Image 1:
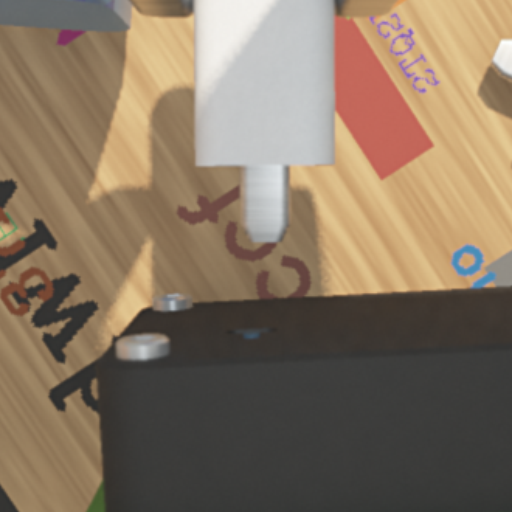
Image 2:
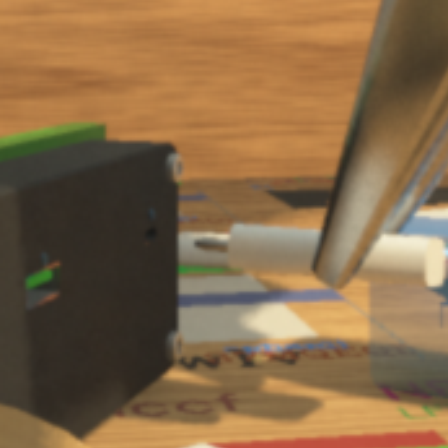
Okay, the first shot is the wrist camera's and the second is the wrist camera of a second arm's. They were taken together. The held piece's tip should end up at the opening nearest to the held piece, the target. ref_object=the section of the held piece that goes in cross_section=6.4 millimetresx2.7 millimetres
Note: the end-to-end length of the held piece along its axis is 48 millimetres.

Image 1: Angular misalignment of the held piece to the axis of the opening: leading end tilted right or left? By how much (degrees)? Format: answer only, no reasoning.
3° left

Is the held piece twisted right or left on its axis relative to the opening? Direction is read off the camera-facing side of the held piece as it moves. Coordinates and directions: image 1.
left

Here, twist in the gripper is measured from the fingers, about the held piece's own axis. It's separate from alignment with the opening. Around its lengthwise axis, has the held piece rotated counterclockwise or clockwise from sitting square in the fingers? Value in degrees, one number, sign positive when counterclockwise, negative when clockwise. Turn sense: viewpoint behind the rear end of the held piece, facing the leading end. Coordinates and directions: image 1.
-10

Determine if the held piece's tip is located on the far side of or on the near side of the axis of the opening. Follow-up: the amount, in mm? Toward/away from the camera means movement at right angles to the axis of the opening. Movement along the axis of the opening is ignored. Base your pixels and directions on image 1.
0.4 mm to the far side

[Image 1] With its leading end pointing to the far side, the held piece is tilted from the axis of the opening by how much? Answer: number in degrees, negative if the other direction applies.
0
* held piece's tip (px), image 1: (265, 241)
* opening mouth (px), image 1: (252, 330)
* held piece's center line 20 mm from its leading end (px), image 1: (264, 82)
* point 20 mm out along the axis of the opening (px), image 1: (243, 173)
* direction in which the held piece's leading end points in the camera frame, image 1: [0.01, 1.00, 0.06]
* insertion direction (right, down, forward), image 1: [0.05, 1.00, 0.06]
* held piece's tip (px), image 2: (198, 243)
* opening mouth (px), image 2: (150, 235)
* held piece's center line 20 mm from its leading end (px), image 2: (292, 250)
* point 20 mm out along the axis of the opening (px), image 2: (243, 241)
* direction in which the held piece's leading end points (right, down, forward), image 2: [-0.92, 0.01, 0.39]
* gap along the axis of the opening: 11.2 mm
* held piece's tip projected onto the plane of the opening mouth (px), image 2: (146, 239)
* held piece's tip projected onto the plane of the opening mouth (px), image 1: (270, 329)
